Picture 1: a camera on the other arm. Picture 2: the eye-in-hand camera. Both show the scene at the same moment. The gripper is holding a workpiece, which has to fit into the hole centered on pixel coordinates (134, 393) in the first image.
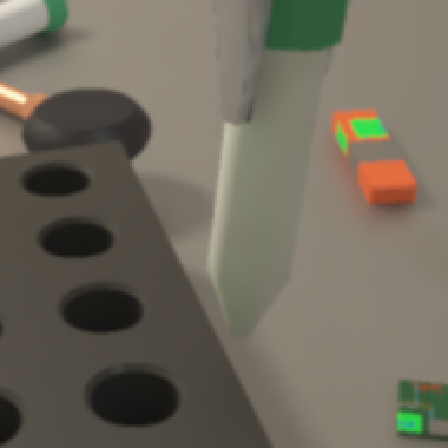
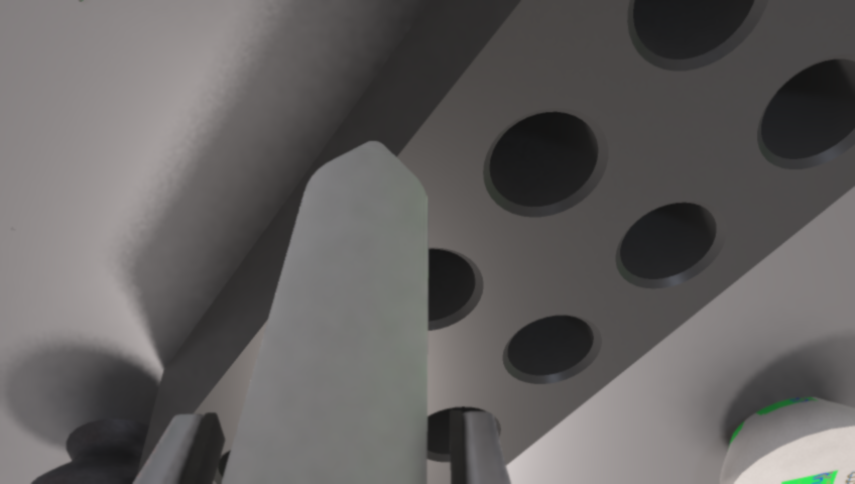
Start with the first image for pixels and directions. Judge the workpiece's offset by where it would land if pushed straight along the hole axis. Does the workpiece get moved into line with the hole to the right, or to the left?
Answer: left
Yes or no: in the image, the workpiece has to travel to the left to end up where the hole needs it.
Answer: Yes
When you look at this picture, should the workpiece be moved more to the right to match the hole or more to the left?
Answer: left
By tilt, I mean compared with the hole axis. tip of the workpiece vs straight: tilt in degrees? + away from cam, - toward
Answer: -4°
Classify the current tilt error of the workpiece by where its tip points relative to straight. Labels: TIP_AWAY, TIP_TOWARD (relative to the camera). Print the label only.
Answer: TIP_TOWARD
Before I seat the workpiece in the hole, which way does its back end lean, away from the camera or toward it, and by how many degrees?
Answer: Away from the camera, by 4 degrees.
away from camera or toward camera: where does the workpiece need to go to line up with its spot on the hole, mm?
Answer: toward camera, 22.9 mm
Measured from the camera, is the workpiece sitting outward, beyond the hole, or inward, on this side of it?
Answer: Outward
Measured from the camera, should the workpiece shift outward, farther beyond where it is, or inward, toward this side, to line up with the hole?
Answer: Inward
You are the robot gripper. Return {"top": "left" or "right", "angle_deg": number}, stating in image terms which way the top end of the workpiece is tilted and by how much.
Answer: {"top": "right", "angle_deg": 6}
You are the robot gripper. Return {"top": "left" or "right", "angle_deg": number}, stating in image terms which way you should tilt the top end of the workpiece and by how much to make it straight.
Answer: {"top": "left", "angle_deg": 6}
